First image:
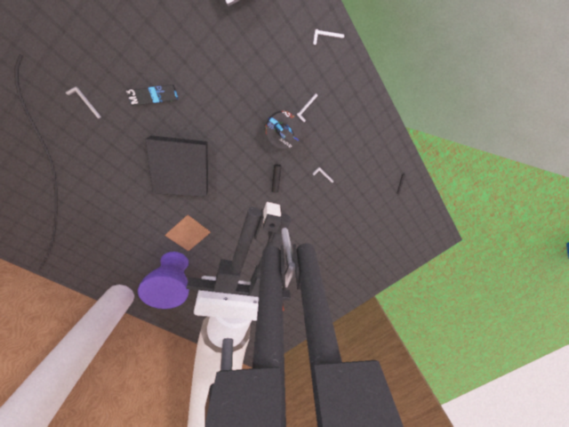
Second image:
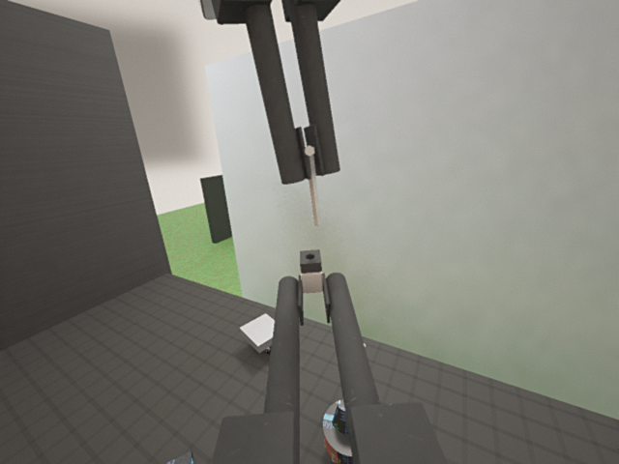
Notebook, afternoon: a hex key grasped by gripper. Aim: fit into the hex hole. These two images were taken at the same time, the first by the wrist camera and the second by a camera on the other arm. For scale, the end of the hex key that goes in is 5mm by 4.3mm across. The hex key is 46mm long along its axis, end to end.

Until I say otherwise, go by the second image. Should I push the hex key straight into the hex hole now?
No. Tilt the hex key's tail end 3° to the right and 11° nearer to the camera, pivoting on its tip. Shift the hex key 5.9 mm to the left and 11.5 mm nearer to the camera. Then push it straight in.
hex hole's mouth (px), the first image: x=272, y=225
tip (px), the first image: x=284, y=230
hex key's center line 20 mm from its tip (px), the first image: x=287, y=245
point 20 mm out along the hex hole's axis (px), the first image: x=273, y=243
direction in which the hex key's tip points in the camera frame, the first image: [-0.09, -0.47, 0.88]
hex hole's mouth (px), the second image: x=310, y=256
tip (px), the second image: x=317, y=224
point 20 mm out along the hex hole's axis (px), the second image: x=307, y=227
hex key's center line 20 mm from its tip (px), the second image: x=313, y=192
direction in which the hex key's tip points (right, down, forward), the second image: [0.13, 0.94, 0.31]
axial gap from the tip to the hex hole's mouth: 14.9 mm
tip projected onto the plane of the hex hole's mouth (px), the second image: x=319, y=245
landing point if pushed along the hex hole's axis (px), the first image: x=283, y=217
